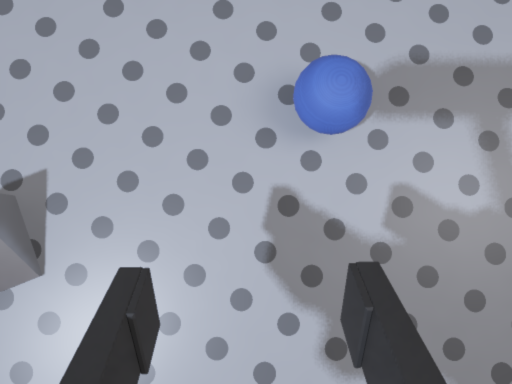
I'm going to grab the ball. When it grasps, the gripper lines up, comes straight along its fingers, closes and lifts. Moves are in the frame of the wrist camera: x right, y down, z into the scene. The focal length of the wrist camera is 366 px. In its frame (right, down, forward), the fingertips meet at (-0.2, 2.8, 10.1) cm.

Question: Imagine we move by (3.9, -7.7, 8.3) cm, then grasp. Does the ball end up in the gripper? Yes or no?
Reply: Yes

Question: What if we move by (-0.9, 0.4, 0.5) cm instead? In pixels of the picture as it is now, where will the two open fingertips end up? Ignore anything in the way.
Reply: (128, 305) and (308, 301)

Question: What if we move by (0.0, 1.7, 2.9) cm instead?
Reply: (178, 320) and (324, 317)

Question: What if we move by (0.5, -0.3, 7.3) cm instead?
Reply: (207, 246) and (317, 243)

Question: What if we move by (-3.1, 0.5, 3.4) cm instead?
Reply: (97, 284) and (238, 281)

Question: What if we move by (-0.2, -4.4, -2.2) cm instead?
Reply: (117, 121) and (359, 117)

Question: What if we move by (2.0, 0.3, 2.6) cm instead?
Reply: (233, 285) and (382, 281)

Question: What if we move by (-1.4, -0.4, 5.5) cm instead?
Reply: (159, 249) and (281, 246)

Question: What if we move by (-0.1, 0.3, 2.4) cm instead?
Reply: (173, 285) and (325, 282)
